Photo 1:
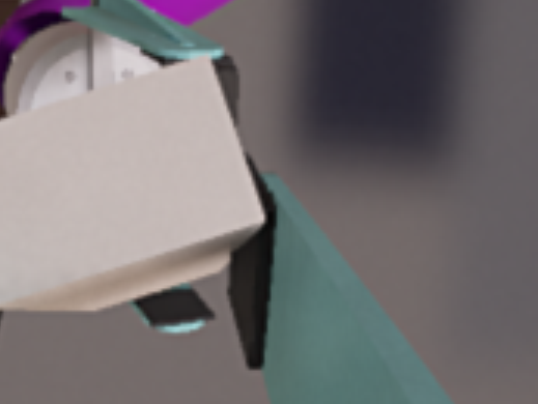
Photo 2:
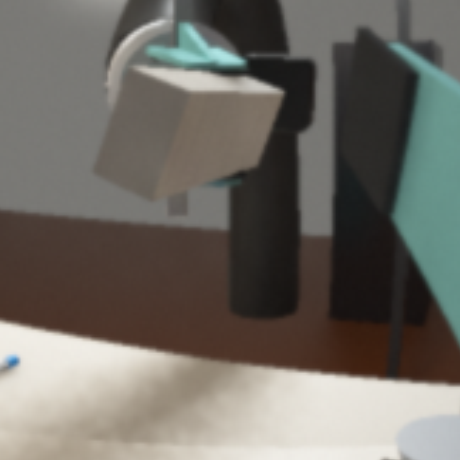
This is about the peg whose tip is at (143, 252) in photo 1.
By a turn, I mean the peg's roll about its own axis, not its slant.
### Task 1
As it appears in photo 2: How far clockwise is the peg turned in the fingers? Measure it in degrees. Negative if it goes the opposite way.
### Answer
17
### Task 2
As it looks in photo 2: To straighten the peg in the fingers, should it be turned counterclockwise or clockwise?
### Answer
Counterclockwise
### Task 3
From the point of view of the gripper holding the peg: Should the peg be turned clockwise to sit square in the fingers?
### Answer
Yes
